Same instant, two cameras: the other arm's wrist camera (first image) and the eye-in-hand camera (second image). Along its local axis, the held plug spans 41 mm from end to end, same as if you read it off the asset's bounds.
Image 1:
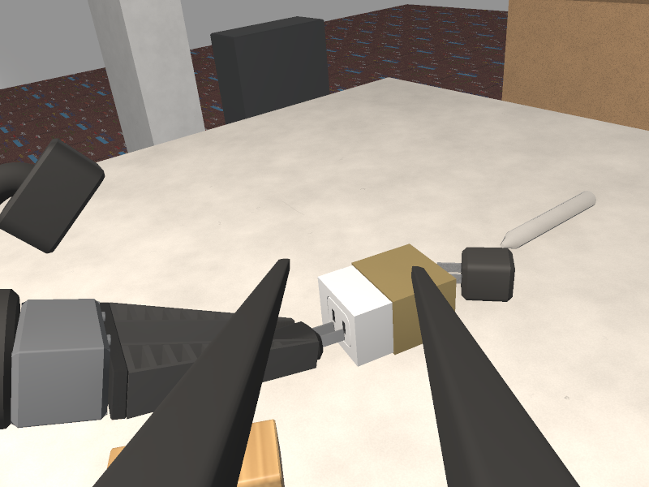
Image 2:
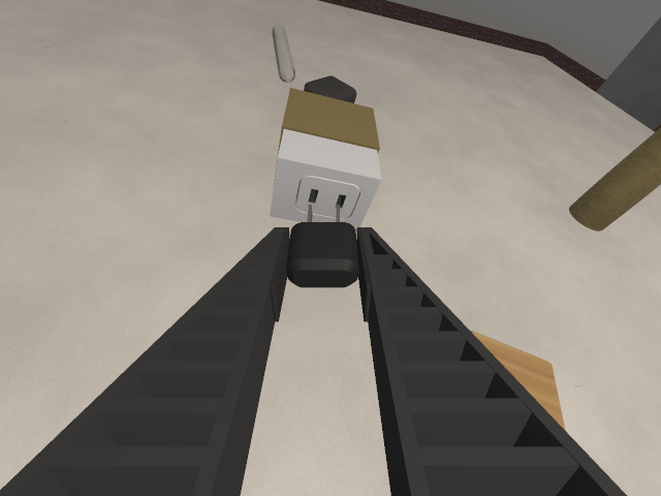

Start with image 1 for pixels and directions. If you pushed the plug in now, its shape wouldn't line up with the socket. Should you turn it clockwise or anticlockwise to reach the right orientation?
Turn it clockwise.
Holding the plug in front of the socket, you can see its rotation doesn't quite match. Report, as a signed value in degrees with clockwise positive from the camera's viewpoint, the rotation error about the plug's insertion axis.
-13.8 degrees
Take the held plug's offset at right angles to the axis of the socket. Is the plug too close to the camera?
No.
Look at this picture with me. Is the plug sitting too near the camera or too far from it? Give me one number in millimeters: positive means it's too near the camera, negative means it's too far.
-4.0 mm
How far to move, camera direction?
4.0 mm toward the camera.
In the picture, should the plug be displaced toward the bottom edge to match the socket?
No
